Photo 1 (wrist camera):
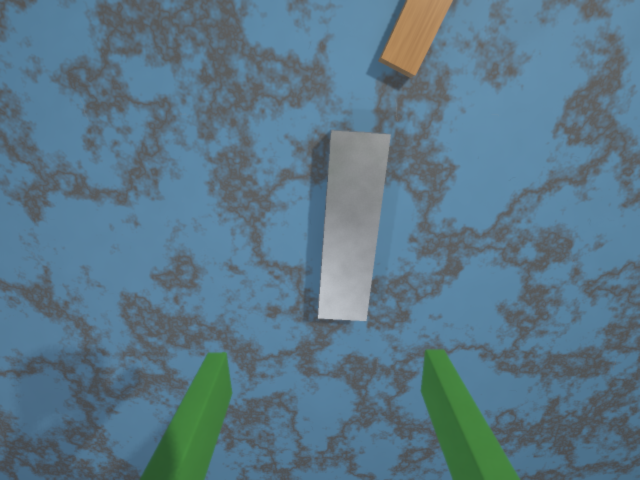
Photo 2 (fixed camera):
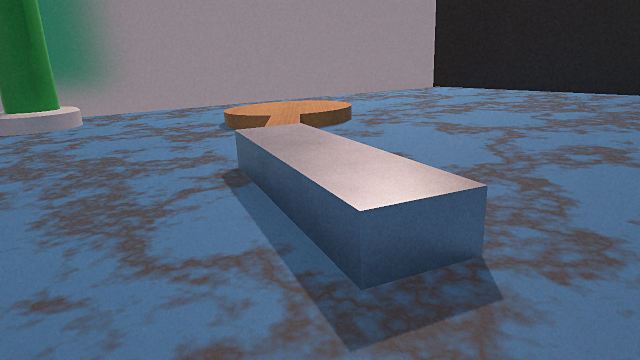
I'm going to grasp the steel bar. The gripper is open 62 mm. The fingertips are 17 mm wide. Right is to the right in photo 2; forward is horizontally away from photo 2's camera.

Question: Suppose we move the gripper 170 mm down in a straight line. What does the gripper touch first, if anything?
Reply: The steel bar
